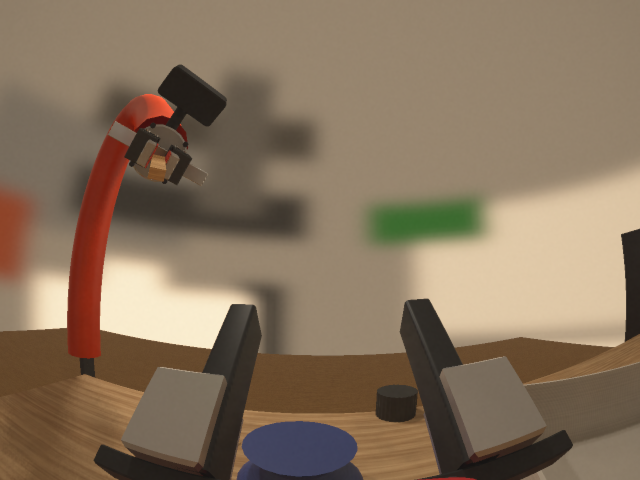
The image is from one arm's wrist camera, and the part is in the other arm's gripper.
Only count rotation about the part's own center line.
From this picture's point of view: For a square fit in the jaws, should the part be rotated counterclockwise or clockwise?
Clockwise
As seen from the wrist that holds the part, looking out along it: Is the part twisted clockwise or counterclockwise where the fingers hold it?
Clockwise
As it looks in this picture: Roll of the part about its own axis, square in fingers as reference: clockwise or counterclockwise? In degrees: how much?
Counterclockwise, 16 degrees
